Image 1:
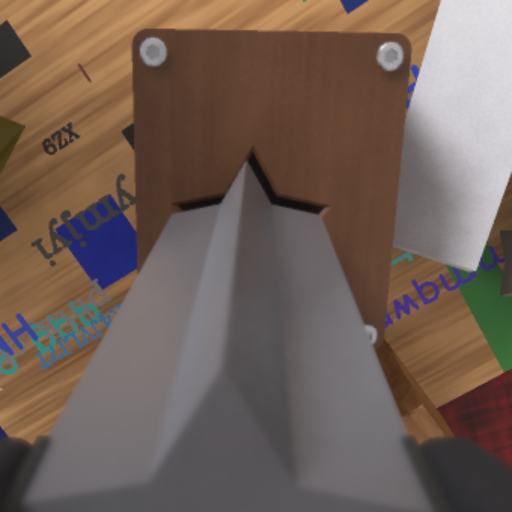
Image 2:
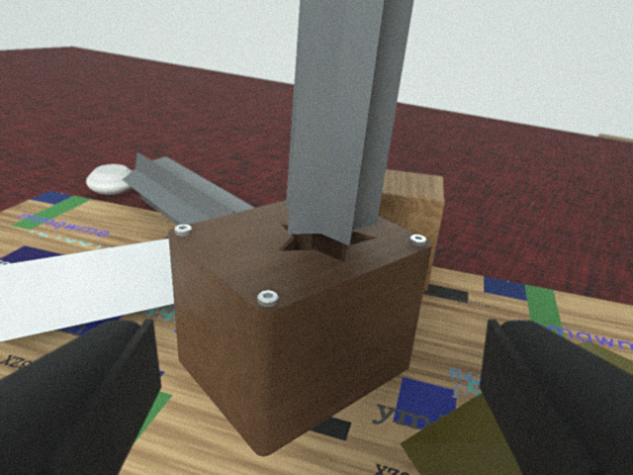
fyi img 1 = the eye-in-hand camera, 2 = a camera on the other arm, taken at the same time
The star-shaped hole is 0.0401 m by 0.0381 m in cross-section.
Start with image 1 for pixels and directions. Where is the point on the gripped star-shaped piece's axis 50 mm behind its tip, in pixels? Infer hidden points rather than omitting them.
(241, 297)

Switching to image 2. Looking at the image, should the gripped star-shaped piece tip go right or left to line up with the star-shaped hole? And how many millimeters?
left, 1.3 mm

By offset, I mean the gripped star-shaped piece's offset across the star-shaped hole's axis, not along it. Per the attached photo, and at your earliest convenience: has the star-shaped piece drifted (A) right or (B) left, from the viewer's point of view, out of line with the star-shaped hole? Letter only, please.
A

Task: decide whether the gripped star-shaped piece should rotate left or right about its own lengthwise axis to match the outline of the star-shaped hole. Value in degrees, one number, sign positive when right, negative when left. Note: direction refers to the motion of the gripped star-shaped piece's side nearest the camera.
-1

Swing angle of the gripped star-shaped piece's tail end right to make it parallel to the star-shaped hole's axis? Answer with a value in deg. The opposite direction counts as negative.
-2

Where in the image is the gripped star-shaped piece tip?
(327, 221)

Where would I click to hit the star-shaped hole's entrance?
(323, 236)

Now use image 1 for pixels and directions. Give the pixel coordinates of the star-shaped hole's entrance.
(250, 230)

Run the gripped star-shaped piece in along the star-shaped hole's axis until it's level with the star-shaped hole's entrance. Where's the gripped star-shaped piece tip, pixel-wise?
(245, 232)

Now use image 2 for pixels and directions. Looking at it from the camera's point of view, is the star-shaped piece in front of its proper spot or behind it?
front

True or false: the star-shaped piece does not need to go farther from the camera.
False

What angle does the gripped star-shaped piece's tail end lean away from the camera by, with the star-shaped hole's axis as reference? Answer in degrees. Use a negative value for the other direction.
-2

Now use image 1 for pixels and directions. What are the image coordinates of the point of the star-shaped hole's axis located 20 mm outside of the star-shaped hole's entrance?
(253, 248)

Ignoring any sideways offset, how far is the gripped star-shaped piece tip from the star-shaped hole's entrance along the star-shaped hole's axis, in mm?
7.3 mm

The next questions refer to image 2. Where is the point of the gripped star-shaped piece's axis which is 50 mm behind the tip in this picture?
(341, 95)

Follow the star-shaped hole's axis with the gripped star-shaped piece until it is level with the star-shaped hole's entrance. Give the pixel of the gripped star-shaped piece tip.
(326, 237)

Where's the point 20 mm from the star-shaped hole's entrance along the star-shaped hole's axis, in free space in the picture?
(326, 190)

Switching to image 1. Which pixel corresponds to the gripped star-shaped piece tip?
(245, 238)

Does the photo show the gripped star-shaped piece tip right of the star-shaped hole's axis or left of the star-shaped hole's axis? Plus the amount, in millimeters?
left, 1.5 mm

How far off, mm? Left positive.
1.5 mm
